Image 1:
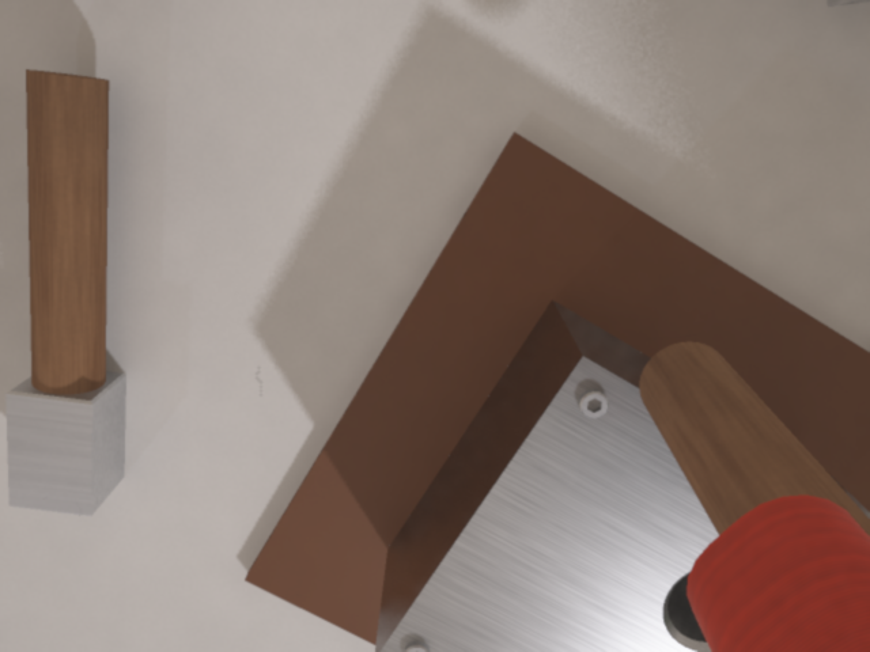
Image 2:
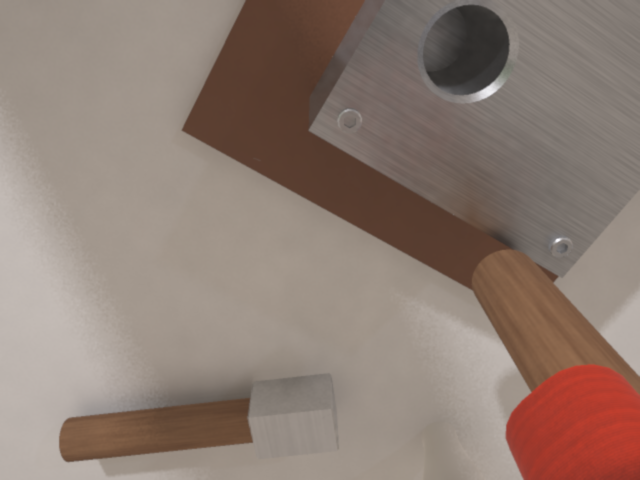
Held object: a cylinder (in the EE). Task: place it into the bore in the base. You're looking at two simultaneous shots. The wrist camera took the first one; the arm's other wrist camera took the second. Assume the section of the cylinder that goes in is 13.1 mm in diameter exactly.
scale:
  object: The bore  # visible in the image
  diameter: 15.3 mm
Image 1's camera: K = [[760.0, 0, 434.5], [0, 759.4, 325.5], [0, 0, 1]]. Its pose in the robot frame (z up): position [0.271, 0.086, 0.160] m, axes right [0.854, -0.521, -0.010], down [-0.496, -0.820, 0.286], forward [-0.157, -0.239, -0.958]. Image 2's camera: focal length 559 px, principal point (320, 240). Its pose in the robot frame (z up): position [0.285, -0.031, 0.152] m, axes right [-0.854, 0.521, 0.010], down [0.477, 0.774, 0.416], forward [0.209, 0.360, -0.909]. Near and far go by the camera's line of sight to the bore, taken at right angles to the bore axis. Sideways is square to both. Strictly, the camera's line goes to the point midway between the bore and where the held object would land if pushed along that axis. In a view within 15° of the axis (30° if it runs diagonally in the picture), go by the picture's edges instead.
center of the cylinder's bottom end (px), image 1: (684, 383)
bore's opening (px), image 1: (715, 609)
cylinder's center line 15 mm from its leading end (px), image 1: (720, 432)
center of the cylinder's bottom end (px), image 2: (504, 280)
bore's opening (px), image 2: (467, 52)
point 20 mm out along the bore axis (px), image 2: (503, 67)
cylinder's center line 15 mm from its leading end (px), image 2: (531, 316)
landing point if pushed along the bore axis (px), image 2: (497, 268)
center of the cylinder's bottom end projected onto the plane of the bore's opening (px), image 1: (673, 371)
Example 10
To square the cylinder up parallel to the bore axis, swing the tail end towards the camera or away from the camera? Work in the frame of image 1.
towards
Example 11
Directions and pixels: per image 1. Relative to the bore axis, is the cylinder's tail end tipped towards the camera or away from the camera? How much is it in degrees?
4° away
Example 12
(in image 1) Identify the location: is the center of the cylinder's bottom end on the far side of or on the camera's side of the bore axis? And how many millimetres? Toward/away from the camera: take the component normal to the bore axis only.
41.4 mm to the camera's side
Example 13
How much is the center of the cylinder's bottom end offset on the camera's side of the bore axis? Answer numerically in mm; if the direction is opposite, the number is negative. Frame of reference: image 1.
41.4
